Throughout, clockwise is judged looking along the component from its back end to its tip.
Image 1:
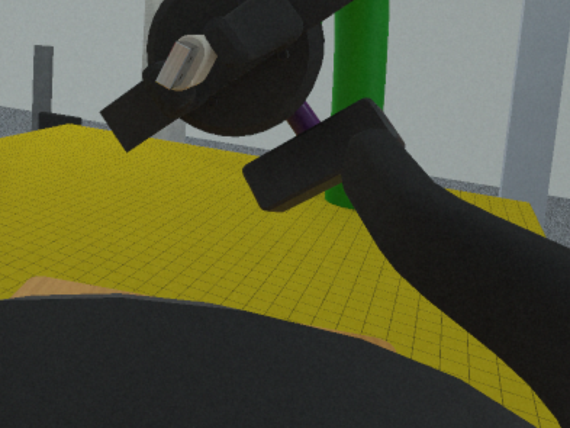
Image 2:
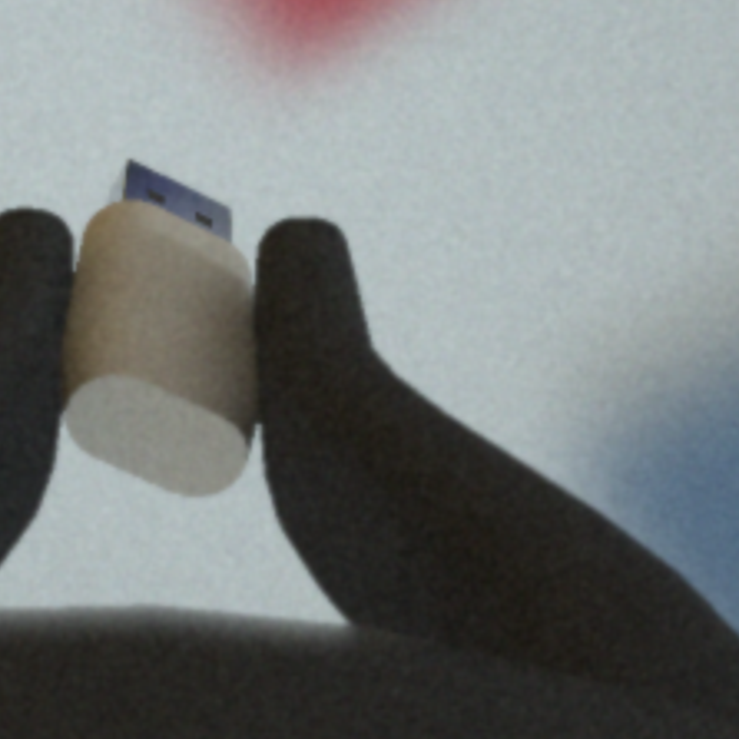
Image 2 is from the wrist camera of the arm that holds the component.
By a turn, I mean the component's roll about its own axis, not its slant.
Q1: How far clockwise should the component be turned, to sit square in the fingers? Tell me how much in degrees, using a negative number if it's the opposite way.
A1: -26.6
